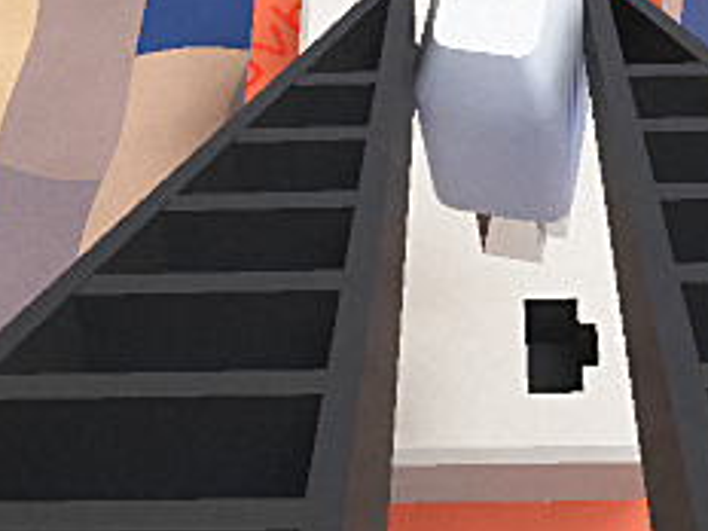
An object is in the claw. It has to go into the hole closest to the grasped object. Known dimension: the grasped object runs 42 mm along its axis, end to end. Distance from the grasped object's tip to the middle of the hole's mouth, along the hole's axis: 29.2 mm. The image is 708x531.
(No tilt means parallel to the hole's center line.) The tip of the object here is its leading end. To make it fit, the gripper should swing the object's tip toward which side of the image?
Left
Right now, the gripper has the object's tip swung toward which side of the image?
Right
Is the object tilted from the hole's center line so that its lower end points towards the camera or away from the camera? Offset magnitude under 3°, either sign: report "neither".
neither
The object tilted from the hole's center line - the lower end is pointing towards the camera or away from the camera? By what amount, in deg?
towards, 1°
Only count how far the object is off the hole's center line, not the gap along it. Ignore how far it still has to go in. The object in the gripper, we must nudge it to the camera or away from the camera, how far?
To the camera, 3.7 mm.
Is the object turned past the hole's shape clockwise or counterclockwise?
clockwise
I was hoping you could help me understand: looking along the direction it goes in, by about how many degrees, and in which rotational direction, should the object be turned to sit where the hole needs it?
12° counterclockwise
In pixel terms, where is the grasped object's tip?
[521, 211]
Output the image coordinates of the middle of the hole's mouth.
[553, 344]
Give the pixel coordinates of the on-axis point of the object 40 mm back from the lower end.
[494, 12]
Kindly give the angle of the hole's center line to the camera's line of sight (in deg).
21°
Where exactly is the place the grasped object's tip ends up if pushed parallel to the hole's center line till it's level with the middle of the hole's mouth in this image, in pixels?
[523, 315]
